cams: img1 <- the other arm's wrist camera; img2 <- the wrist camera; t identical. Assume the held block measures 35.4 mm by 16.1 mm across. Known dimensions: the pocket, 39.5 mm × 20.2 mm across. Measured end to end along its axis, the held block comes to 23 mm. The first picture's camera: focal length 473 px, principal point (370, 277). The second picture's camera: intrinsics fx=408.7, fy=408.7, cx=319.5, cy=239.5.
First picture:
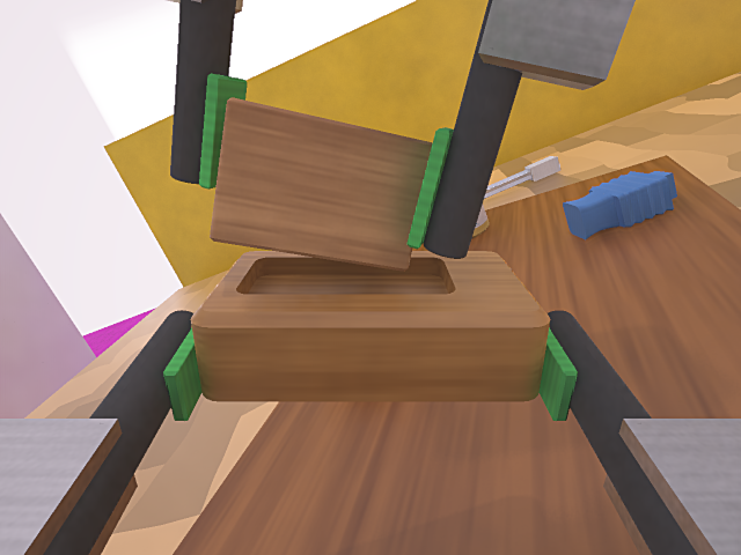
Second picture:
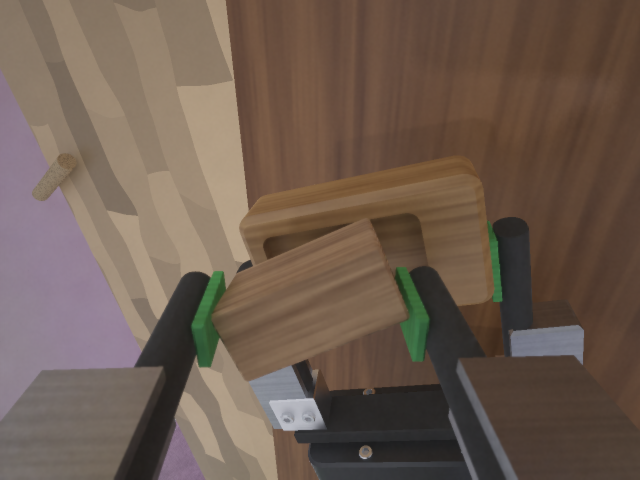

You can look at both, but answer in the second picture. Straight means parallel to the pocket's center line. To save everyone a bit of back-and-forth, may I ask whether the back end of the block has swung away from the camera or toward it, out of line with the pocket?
Toward
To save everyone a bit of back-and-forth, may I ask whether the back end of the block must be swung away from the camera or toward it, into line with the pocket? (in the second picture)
Away
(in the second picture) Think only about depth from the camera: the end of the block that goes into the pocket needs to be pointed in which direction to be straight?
Toward the camera
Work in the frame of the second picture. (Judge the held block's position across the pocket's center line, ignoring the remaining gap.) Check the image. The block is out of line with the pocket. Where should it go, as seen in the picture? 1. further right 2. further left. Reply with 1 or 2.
1
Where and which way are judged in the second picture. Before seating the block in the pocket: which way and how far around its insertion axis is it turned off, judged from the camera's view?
counterclockwise 10°
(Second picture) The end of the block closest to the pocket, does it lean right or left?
It leans left.
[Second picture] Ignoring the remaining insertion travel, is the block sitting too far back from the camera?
Yes.
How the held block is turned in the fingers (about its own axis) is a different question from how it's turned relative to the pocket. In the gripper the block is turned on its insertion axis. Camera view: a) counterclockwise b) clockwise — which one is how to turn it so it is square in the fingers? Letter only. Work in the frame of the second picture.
b
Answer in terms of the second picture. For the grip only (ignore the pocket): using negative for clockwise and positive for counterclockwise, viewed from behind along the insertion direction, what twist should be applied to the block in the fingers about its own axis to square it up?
-24°
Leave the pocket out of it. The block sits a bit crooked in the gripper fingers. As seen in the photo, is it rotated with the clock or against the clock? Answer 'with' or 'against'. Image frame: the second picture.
against
